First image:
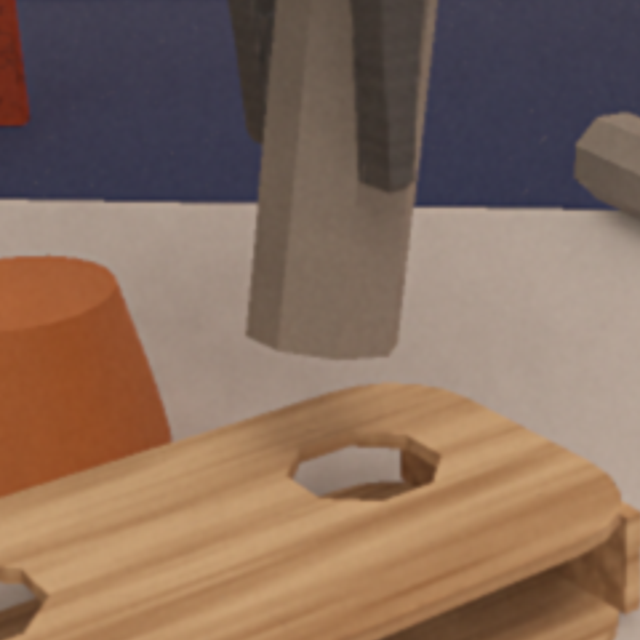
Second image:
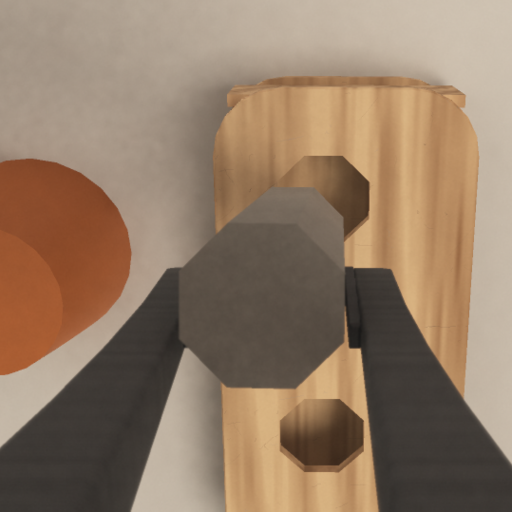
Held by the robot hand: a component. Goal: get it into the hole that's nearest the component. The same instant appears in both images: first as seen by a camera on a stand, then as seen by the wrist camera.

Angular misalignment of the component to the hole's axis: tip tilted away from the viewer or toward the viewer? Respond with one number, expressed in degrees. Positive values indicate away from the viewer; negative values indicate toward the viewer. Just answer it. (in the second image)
+12.0
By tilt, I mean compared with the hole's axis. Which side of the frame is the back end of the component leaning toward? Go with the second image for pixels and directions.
Left
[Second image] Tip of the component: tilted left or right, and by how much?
Right by 2.5°
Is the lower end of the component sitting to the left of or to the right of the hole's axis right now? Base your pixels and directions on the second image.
left
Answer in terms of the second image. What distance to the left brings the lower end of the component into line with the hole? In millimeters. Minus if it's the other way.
-6.7
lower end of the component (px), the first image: [322, 339]
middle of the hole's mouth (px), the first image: [364, 465]
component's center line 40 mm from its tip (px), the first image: [350, 70]
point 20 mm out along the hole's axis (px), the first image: [358, 343]
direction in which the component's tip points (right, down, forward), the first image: [-0.10, 0.96, 0.24]
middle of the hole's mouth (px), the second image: [323, 200]
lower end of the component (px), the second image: [292, 237]
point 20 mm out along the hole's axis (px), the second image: [324, 230]
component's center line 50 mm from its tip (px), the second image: [265, 297]
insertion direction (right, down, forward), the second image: [0.00, -0.23, 0.97]
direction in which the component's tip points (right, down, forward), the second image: [0.04, -0.02, 1.00]
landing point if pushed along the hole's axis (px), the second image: [295, 208]
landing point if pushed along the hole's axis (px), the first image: [329, 453]
